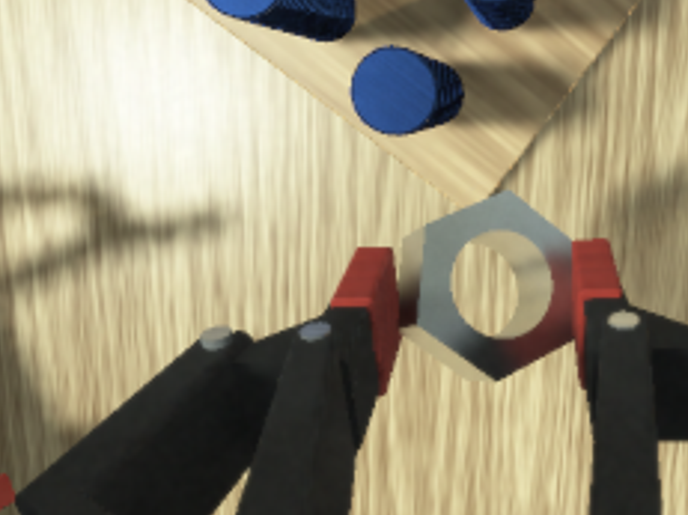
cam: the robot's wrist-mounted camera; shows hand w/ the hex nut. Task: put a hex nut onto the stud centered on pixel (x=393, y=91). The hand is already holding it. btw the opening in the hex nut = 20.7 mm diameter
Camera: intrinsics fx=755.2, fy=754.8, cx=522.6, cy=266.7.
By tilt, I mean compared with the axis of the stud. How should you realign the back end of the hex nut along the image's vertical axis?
Tilt it down
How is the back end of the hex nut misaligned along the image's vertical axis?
Tilted up
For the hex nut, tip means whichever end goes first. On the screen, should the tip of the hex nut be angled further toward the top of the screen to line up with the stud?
Yes
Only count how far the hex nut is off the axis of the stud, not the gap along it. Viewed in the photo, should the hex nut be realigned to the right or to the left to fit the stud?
Left
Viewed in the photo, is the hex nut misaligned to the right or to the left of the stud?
Right
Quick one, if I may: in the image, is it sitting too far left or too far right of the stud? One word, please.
right
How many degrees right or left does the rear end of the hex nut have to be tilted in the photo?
24.1° left.
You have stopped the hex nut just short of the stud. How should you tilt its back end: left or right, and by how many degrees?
Left, 24.1°
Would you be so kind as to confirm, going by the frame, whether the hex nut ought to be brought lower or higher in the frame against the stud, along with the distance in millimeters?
Higher, 41 mm
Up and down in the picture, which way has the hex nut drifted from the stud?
Down
